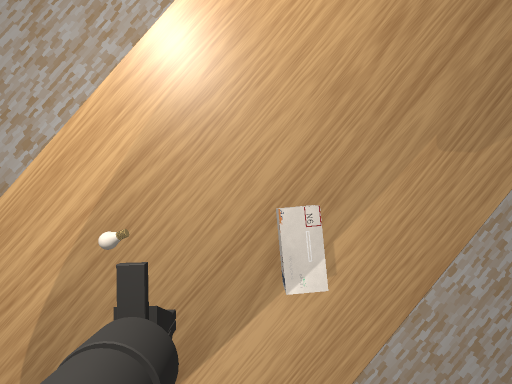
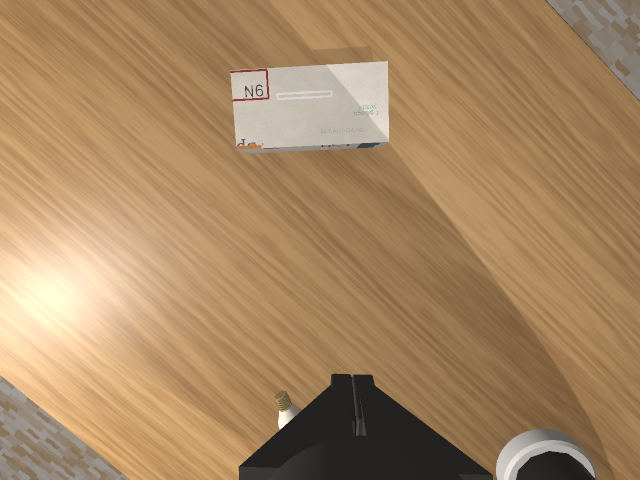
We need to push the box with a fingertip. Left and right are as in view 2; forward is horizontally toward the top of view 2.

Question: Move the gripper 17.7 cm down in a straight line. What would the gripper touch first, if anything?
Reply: Nothing
